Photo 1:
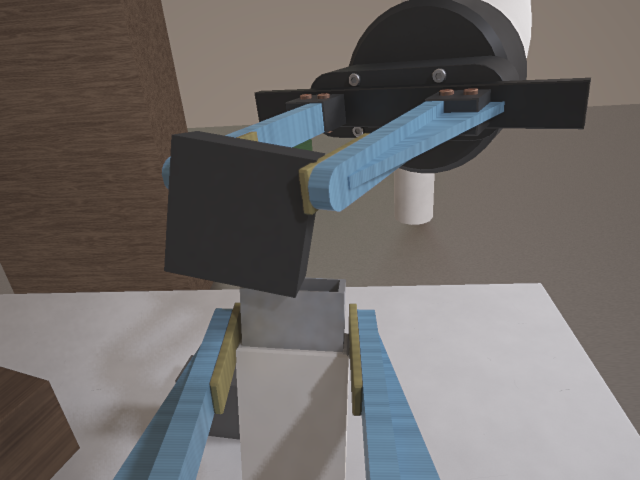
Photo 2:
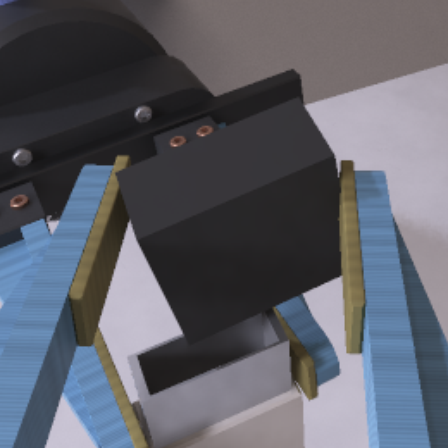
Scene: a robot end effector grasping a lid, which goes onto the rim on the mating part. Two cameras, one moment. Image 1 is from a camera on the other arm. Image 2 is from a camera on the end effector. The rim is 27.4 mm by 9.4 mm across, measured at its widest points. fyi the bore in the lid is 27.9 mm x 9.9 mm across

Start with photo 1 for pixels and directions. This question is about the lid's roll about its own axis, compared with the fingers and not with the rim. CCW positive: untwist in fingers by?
-24°

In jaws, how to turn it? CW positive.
+24°

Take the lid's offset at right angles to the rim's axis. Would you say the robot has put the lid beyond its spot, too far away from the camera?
No

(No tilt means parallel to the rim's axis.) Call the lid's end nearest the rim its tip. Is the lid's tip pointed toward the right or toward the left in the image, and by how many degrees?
Toward the left, 8°

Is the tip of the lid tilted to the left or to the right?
The tip is tilted to the left.

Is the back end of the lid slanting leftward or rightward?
It slants rightward.

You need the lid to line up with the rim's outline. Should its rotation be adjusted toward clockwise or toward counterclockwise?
It should be adjusted toward counterclockwise.

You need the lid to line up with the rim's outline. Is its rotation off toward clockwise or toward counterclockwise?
It's off toward clockwise.

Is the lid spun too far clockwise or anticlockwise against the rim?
clockwise

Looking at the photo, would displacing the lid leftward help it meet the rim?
No

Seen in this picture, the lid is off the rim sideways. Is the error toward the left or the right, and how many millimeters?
Toward the left, 14 mm

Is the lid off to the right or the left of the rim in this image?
The left
